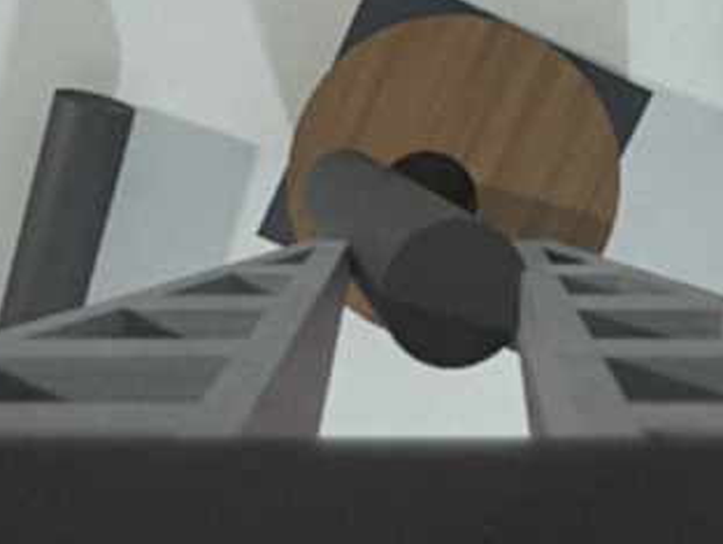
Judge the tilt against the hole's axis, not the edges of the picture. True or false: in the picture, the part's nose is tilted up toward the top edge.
False
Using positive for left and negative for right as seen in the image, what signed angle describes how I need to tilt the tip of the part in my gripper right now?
-13°
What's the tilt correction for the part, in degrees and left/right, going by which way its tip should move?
13° right
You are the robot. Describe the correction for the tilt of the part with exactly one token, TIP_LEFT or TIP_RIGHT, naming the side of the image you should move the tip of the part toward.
TIP_RIGHT
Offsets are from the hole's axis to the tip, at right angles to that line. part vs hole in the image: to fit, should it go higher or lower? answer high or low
low
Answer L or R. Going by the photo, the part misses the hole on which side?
L
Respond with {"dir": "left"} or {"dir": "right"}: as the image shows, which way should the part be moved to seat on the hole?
{"dir": "right"}
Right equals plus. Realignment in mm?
14 mm
